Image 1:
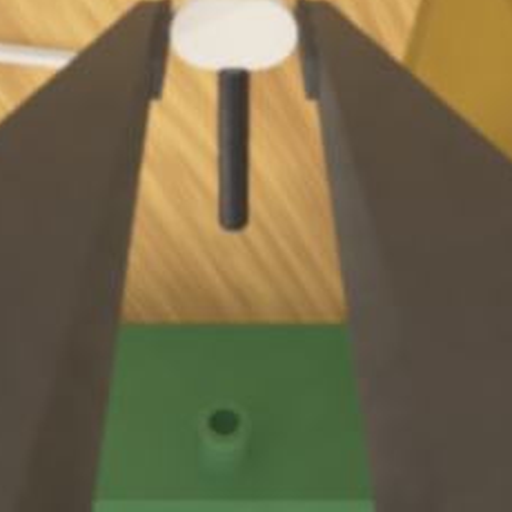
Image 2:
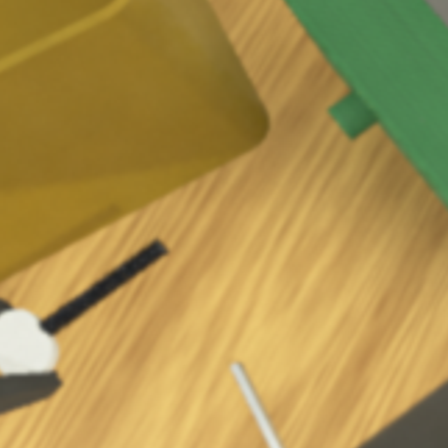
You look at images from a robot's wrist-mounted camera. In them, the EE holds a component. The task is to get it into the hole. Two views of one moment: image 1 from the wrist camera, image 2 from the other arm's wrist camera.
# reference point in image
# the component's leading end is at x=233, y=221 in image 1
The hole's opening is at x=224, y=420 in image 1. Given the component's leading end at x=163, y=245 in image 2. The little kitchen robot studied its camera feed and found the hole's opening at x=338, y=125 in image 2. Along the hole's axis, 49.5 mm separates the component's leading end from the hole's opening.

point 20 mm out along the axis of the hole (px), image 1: x=224, y=346
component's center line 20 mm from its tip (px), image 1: x=233, y=124
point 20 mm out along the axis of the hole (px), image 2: x=270, y=175
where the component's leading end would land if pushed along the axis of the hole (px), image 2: x=335, y=121
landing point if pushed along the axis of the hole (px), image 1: x=233, y=420
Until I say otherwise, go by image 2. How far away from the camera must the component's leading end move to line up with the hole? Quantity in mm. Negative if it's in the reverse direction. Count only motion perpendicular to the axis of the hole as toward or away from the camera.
-1
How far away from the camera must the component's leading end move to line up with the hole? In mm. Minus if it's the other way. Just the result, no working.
-1
